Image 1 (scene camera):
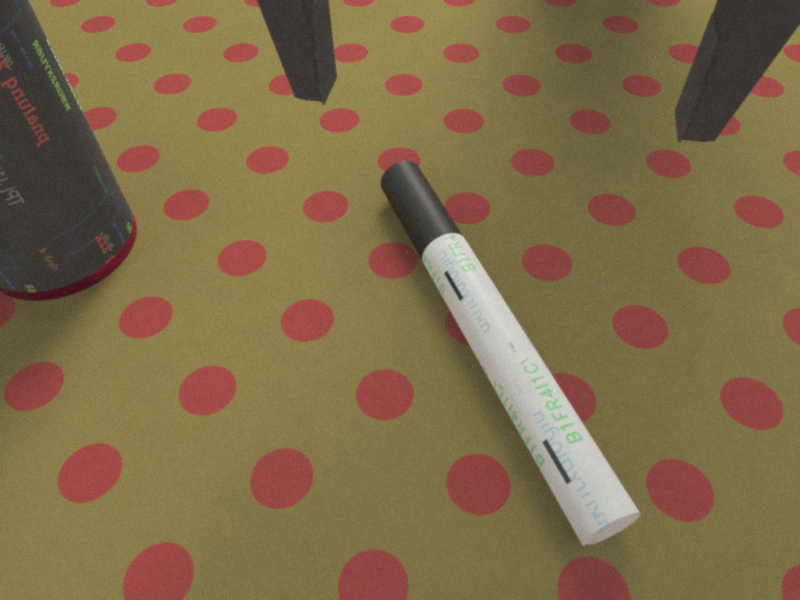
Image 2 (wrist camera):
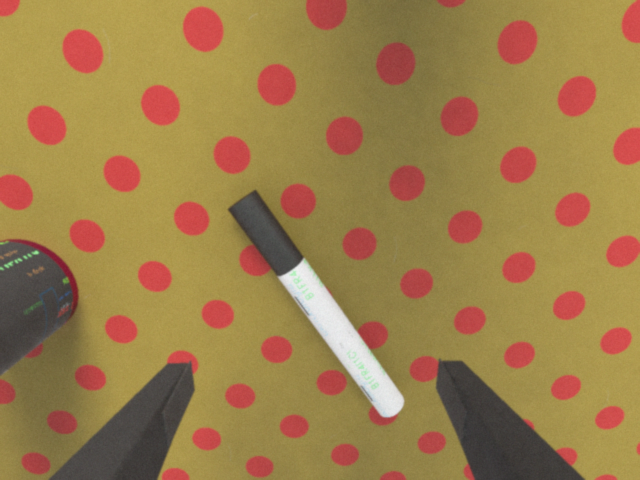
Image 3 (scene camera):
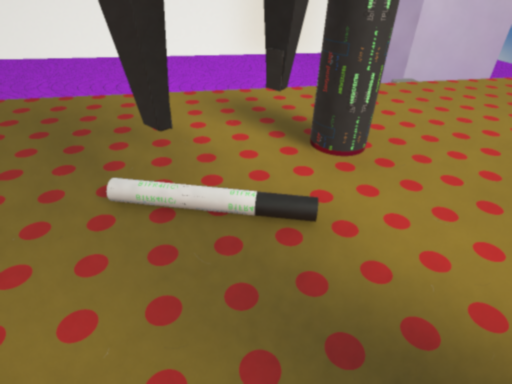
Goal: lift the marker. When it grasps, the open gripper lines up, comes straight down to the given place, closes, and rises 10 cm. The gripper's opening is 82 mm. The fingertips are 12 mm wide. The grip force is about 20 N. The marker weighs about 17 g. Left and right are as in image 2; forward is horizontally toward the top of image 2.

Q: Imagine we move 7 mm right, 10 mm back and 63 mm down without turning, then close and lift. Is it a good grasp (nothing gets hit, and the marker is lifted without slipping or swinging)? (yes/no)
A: no

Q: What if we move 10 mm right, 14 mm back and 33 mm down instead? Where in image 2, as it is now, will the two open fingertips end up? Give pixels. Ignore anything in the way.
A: [243, 354] and [432, 353]

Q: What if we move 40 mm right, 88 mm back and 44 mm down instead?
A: [313, 464] and [471, 462]
